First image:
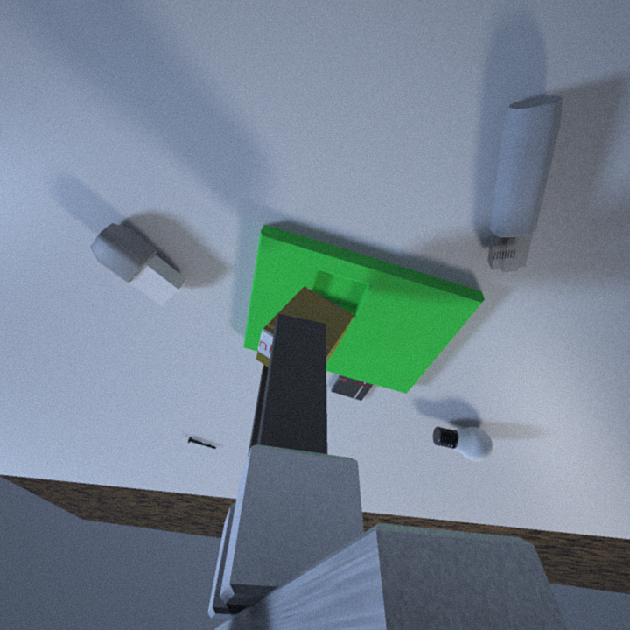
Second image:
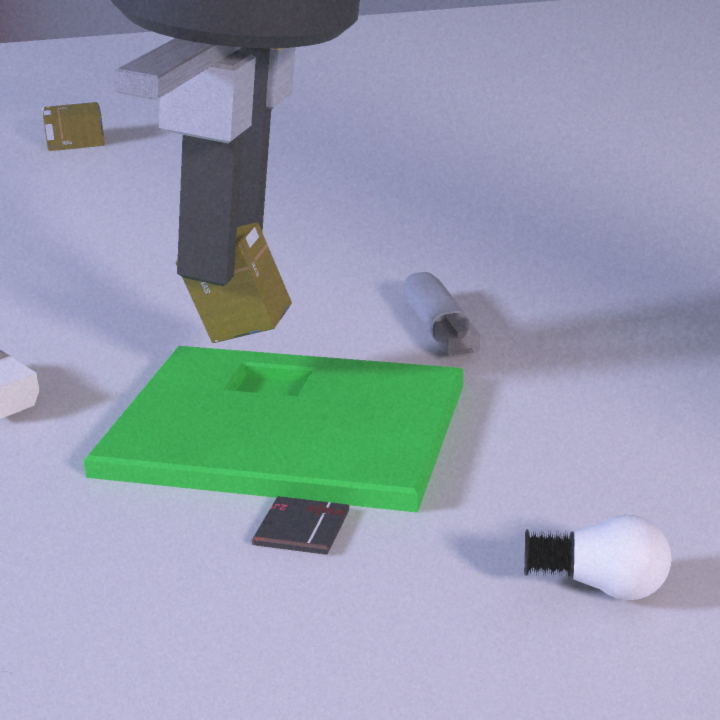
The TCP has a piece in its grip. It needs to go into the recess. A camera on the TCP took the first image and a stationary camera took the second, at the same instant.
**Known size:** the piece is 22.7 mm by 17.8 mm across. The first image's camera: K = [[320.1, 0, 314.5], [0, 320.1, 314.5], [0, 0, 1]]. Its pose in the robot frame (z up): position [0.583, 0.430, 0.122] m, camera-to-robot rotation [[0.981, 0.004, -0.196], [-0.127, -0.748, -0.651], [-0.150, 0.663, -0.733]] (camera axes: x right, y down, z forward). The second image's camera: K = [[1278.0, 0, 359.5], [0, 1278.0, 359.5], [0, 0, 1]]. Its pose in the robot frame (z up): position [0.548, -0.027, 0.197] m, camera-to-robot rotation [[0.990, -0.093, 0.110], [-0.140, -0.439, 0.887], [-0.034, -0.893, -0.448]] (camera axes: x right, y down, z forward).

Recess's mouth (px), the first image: (337, 294)
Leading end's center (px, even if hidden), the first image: (323, 314)
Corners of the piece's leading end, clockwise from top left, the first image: (305, 286), (353, 314), (339, 340), (296, 314)
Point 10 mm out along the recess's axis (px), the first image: (335, 308)
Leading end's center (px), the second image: (252, 324)
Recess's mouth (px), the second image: (270, 378)
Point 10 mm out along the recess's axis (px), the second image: (267, 350)
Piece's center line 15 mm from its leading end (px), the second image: (234, 282)
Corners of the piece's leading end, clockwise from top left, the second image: (232, 319), (290, 305), (274, 328), (214, 343)
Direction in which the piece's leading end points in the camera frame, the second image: [0.35, 0.86, 0.37]
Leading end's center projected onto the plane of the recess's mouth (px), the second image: (256, 374)
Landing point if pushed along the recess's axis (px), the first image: (328, 288)
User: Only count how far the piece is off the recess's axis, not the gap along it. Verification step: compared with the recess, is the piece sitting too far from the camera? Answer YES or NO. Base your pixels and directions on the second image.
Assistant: YES
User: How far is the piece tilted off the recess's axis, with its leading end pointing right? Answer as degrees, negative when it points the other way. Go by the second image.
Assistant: 18
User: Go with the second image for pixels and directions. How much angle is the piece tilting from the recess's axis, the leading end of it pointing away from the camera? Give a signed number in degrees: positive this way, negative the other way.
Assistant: -5
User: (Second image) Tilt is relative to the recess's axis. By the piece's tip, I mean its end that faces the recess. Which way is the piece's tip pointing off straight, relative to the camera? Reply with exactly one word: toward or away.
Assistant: toward
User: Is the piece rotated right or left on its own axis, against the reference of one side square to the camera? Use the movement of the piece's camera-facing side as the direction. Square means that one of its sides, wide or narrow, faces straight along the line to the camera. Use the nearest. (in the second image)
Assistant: Left
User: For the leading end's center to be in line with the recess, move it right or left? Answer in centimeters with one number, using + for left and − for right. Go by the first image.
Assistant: -0.5
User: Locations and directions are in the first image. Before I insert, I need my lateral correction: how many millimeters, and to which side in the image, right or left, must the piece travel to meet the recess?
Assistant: 5 mm, right
